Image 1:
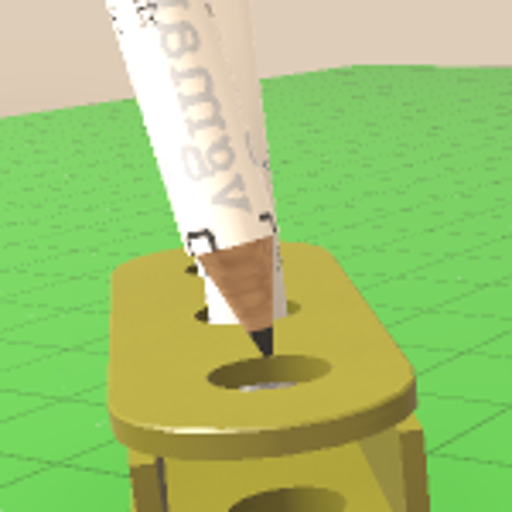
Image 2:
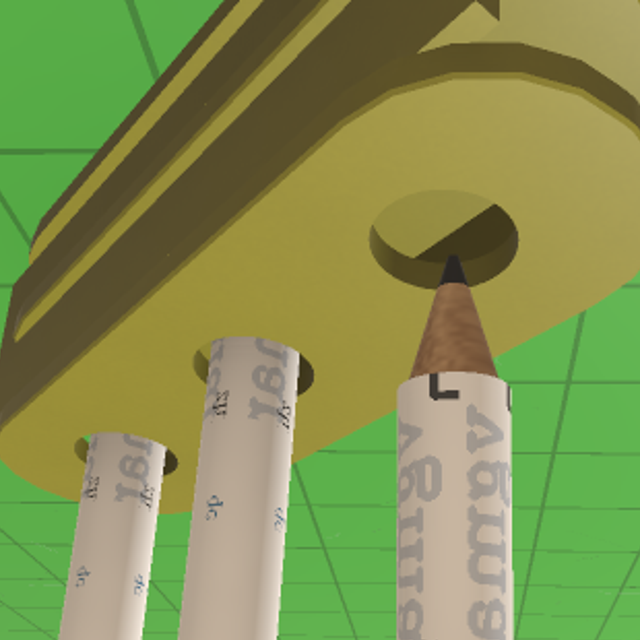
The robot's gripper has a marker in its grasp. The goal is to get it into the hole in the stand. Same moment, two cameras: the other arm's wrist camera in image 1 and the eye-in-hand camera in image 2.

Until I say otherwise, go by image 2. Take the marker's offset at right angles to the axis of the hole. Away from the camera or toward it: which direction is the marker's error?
Toward the camera.
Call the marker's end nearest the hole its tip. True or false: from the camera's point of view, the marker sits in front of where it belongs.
True
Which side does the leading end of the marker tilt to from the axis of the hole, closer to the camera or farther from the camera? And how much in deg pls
12 deg closer
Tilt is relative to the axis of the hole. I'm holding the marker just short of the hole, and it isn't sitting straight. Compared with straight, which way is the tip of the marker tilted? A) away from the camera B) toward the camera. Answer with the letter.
B
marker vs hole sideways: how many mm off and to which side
1.1 mm, right
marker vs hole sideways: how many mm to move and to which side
1.1 mm, left
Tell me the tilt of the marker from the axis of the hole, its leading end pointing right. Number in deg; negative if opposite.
-1
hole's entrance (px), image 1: [270, 372]
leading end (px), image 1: [268, 355]
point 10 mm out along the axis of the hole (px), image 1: [260, 296]
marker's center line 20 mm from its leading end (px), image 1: [220, 201]
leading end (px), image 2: [453, 257]
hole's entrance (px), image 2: [443, 243]
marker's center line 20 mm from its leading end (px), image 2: [453, 441]
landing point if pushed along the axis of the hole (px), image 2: [453, 237]
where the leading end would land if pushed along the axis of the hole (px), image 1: [270, 375]
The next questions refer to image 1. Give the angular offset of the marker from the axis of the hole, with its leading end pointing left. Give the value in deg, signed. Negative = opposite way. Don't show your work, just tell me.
-10
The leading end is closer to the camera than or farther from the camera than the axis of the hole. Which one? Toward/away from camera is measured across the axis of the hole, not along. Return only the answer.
closer
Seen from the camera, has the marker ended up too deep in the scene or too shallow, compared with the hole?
Too shallow
